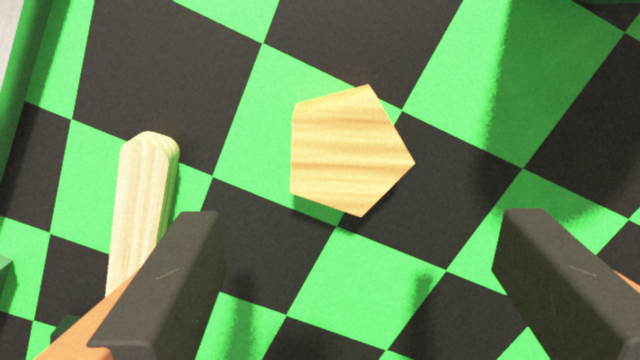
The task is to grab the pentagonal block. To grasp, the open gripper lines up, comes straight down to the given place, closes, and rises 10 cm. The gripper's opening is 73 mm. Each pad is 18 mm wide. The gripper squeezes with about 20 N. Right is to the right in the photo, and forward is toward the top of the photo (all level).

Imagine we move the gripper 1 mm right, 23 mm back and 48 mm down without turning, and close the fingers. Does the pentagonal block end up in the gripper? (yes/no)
no
